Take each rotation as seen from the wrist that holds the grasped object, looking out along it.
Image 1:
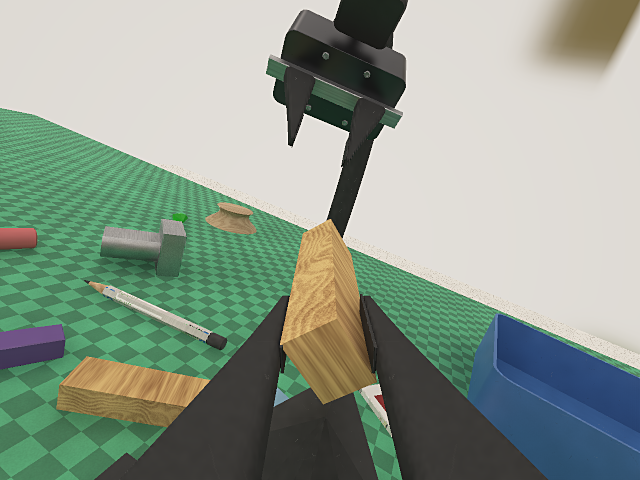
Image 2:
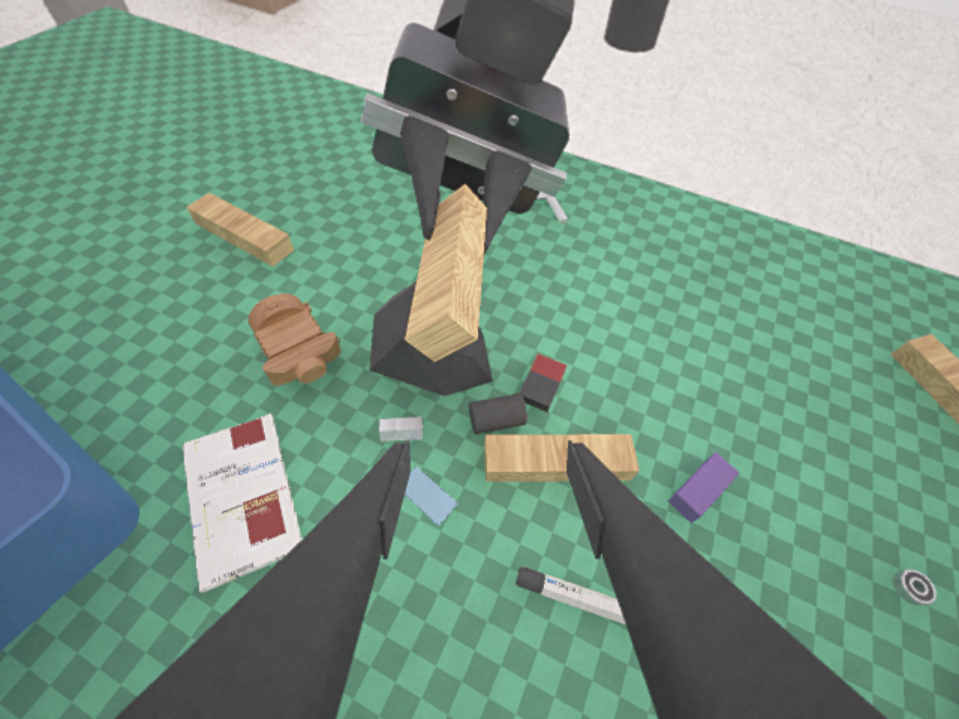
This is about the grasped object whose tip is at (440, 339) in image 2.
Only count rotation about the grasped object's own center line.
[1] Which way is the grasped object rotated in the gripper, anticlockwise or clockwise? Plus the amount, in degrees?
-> anticlockwise, 29°

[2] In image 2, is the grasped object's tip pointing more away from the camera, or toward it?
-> toward
